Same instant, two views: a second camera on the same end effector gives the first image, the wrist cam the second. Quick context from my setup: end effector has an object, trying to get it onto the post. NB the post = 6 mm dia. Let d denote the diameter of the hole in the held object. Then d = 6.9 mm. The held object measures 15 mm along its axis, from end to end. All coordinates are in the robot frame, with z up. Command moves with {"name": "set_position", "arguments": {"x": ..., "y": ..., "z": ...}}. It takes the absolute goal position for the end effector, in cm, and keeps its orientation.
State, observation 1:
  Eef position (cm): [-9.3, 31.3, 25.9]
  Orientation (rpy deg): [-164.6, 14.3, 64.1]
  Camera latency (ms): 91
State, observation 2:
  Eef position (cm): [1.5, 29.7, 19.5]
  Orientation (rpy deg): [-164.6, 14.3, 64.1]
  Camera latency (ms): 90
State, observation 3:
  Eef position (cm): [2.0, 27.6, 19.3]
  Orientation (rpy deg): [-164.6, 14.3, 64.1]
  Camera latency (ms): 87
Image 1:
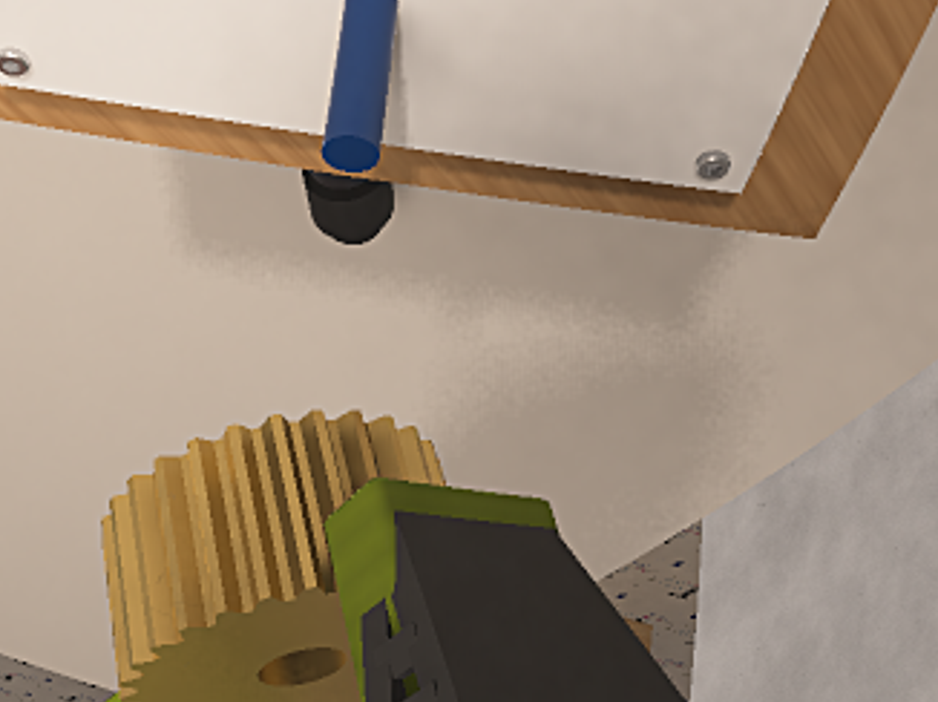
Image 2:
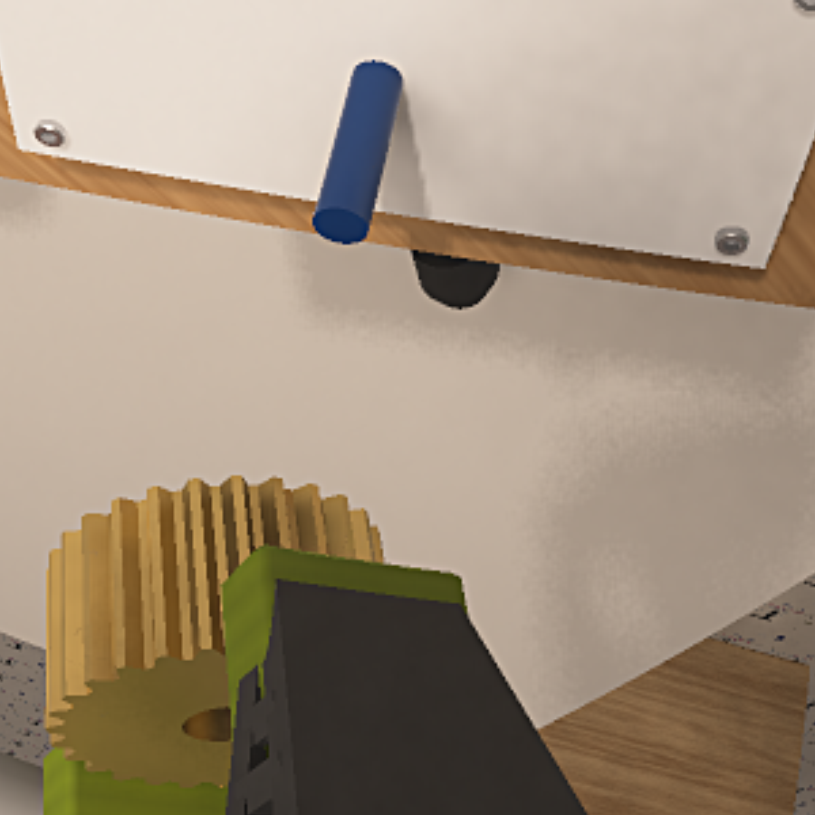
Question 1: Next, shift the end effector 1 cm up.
{"name": "set_position", "arguments": {"x": 2.0, "y": 27.6, "z": 20.3}}

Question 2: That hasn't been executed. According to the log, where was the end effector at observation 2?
[1.5, 29.7, 19.5]
